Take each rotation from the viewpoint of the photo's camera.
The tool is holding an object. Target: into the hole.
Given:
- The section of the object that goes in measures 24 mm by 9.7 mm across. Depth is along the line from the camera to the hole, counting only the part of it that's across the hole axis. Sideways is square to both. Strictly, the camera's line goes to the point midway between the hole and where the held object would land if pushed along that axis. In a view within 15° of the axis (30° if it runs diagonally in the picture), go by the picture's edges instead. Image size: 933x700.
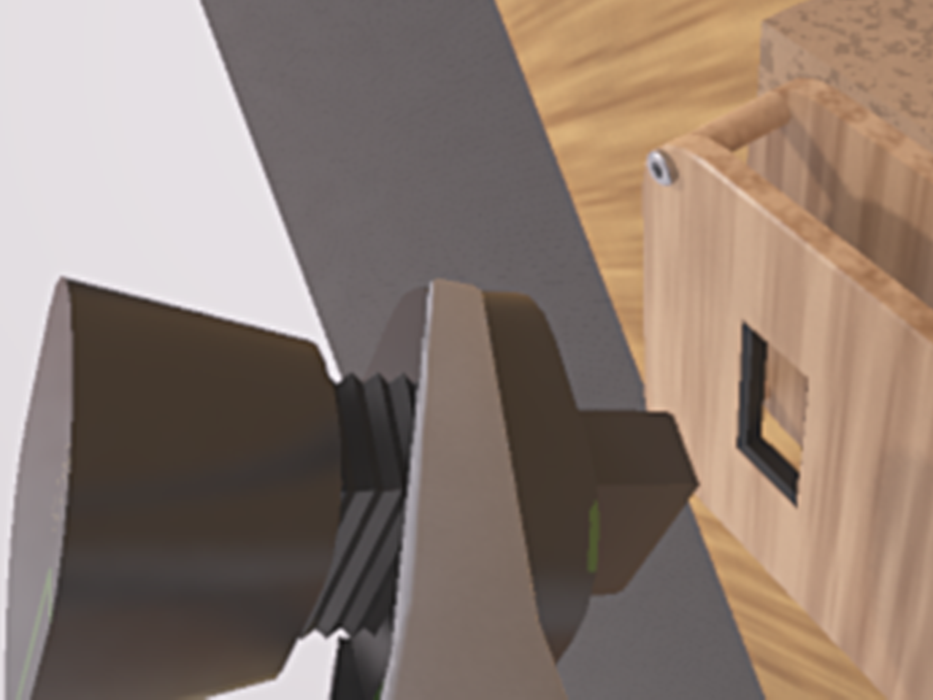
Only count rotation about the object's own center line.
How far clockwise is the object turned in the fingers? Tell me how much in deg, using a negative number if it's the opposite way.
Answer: +17.4
